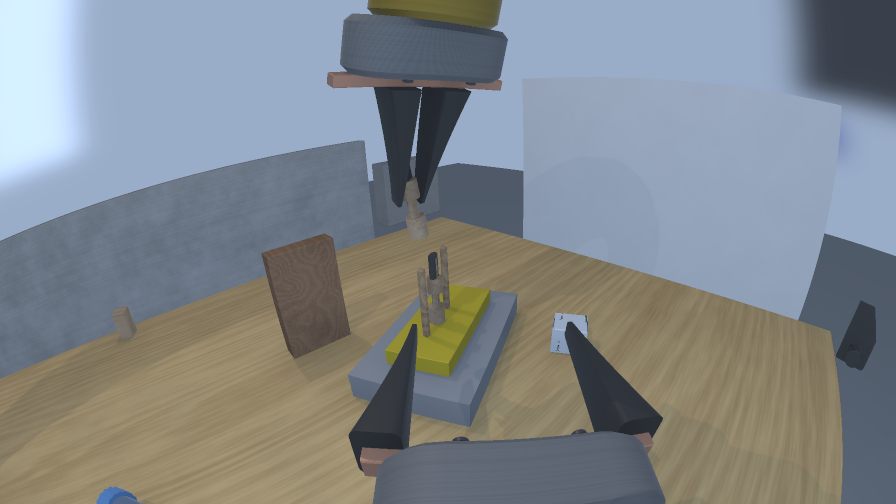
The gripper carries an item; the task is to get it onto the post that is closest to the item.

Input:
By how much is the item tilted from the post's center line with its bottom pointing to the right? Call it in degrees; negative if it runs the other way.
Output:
8
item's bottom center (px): [419, 236]
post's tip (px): [420, 268]
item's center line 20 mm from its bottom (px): [412, 204]
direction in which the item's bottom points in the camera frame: [0.17, 0.87, 0.45]
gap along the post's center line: 2.1 cm
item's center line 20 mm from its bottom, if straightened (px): [417, 203]
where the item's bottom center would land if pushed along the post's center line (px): [422, 269]
